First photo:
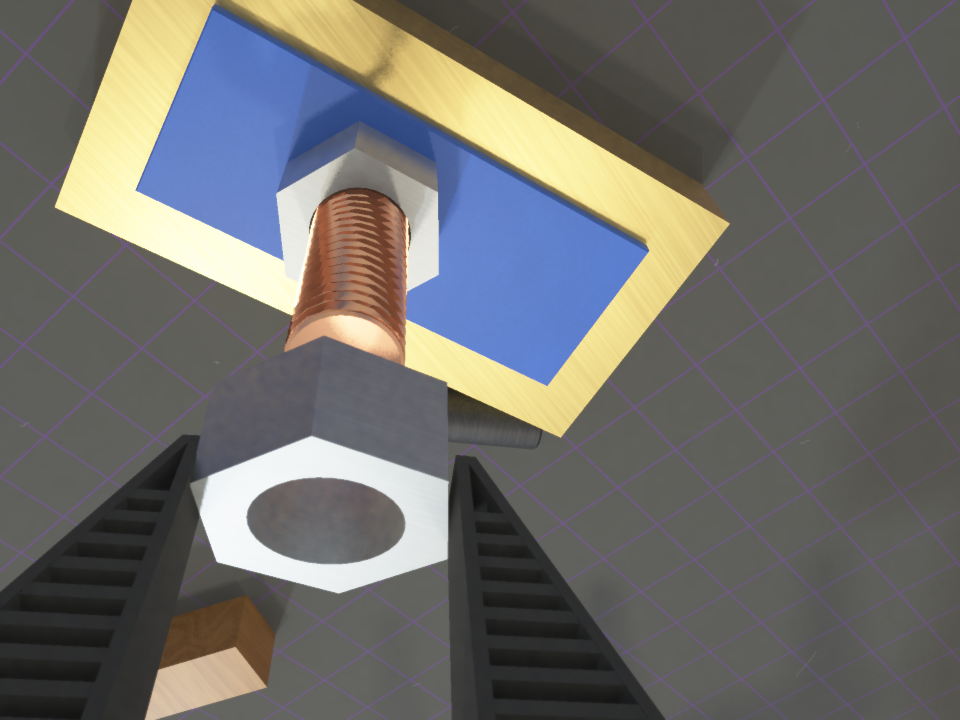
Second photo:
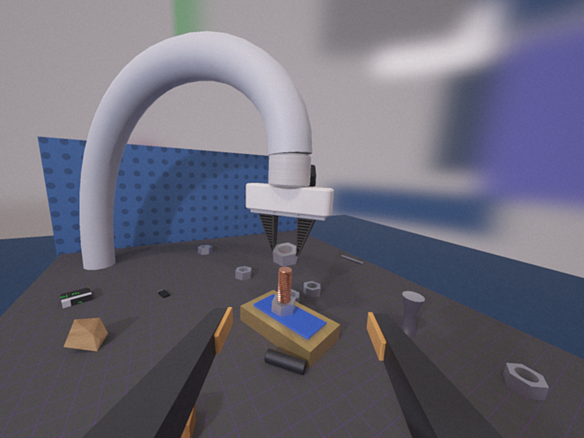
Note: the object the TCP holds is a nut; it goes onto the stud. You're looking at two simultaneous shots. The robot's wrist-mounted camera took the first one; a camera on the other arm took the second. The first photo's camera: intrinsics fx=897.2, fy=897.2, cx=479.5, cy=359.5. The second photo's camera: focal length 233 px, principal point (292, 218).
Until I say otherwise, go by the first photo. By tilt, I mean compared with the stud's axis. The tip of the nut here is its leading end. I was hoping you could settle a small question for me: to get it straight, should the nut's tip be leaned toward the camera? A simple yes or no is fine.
No
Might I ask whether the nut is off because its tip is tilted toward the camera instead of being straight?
Yes
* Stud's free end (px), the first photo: (344, 364)
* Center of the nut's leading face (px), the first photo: (336, 423)
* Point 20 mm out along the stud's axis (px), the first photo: (334, 442)
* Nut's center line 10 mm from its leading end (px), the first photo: (331, 480)
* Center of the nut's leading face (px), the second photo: (285, 259)
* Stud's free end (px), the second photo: (285, 269)
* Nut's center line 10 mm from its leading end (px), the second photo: (285, 253)
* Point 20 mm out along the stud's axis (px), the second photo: (286, 256)
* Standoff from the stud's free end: 16 mm
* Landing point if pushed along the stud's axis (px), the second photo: (285, 269)
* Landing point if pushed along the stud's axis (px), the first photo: (344, 364)
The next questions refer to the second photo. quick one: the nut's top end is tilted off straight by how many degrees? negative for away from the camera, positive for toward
+13°
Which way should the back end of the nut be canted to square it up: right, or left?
It should be canted right.
